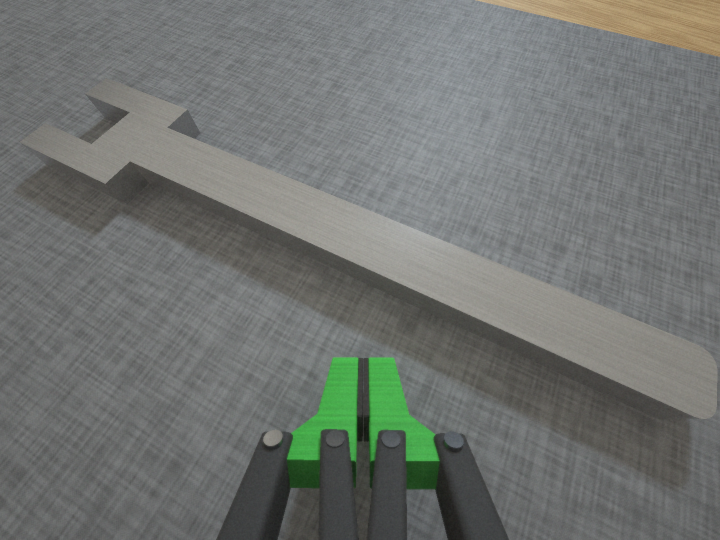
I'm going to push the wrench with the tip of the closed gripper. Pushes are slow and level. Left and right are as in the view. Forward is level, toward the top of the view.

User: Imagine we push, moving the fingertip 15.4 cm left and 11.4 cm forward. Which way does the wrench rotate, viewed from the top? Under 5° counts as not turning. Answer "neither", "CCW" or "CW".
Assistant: CW

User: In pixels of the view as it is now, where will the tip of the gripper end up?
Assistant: [63, 140]

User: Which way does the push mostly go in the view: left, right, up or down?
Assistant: left

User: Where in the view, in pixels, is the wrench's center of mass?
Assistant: [290, 213]
